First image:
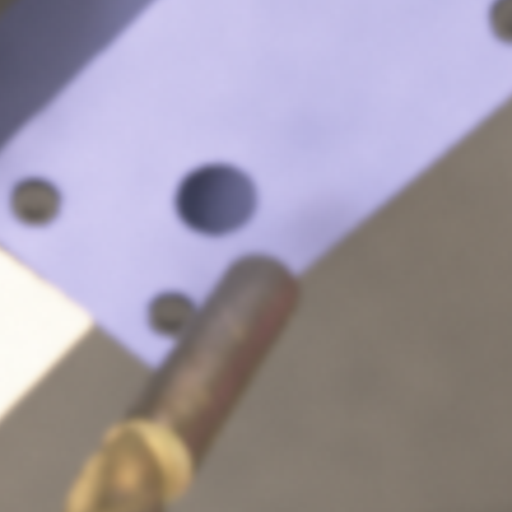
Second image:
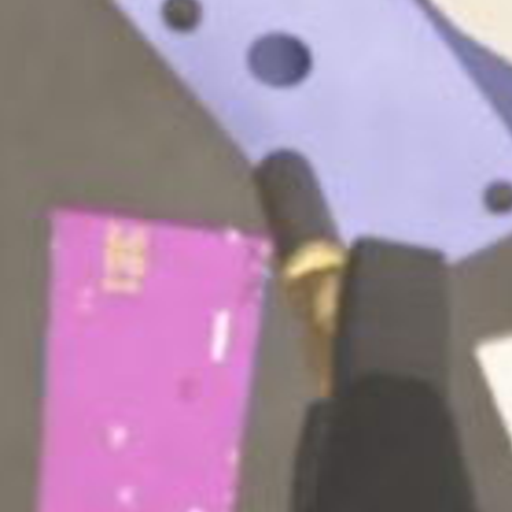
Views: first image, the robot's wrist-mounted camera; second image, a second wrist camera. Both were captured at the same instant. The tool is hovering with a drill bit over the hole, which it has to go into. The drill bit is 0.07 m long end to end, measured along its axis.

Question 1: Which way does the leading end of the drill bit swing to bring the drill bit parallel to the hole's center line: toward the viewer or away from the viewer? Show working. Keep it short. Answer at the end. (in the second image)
Leading end at (283, 176)
30 mm back along its center line: (318, 274)
If it were straight, that would be at (260, 361)
The difference has a component of 80.0 px toward the viewer
At about 8.3 px/mm, that's 80.0 / 8.3 = 9.6 mm
Its tail end leans asin(9.6 / 30) = 19° that way, so its leading end points away from the viewer
=> toward
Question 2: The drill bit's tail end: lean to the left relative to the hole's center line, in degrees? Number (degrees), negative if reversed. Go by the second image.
-8
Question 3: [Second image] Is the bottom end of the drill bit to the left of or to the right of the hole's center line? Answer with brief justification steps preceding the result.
Leading end at (283, 176), hole at (279, 60)
Gap along the axis ≈ 18.2 mm
Pushed straight in, it lands at (294, 85)
Its miss has a component of 17.9 px to the right
Scale that way ≈ 8.7 px/mm
Offset = 17.9 / 8.7 = 2.1 mm
=> right
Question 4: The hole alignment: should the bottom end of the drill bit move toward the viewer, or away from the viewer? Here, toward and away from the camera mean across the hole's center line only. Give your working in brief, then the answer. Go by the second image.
The second image: leading end at (283, 176), hole at (279, 60)
The first image: leading end at (262, 287), hole at (216, 199)
Let g be the gap along the axis, d the offset away from the second image's camera, and s the offset to the right in the second image
s ≈ 2.1 mm
In the second image it looks 12.1 mm out along the axis: 0.52 g + 0.85 d - 0.01 s = 12.1
In the first image it looks 3.2 mm across the axis (right is positive): 1.0 d + 0.04 s = 3.2
Solving: g = 18.2 mm, d = 3.1 mm
=> toward
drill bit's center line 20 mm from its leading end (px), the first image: (191, 395)
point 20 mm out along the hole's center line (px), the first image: (226, 322)
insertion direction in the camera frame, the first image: [0.00, -0.64, 0.77]
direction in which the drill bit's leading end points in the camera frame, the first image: [0.33, -0.51, 0.80]
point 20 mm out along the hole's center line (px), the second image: (266, 160)
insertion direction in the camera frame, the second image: [0.00, -0.64, 0.77]
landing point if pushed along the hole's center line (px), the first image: (249, 177)
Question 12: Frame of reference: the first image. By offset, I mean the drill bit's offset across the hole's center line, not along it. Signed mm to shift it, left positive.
3.2 mm
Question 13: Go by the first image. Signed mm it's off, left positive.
-3.2 mm
